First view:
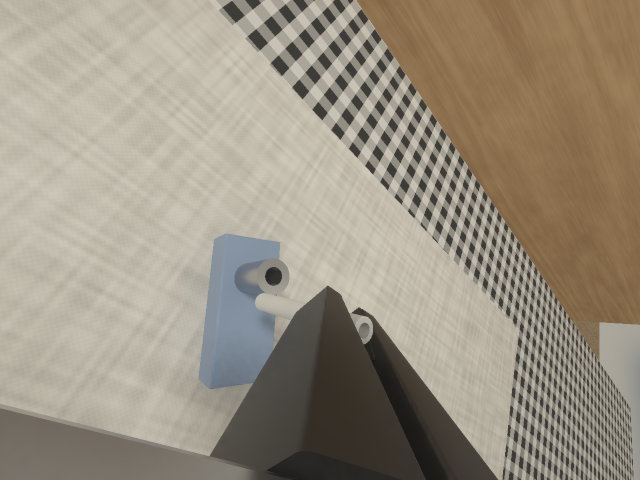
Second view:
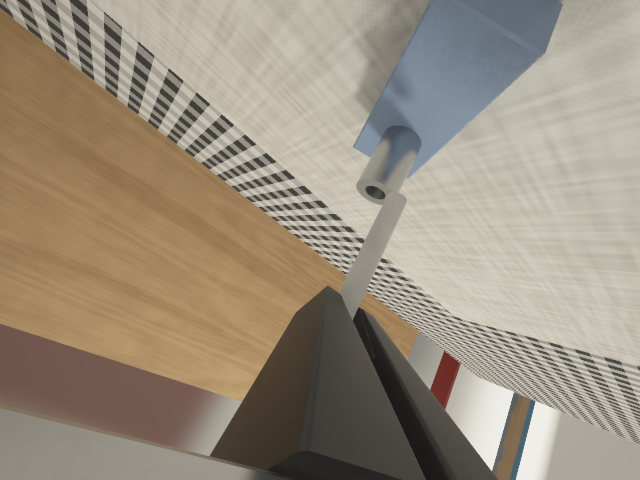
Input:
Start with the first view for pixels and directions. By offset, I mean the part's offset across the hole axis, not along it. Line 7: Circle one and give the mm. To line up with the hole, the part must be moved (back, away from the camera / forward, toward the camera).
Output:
Back, away from the camera, 7.2 mm

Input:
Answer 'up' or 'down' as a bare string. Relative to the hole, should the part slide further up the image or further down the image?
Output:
up

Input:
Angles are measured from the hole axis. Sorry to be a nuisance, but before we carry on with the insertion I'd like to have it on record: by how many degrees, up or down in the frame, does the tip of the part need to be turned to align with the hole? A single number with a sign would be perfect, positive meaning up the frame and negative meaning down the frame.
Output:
-6°

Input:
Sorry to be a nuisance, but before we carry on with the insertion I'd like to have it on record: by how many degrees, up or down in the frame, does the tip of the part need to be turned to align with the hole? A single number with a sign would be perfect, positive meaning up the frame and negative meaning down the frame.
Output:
-6°
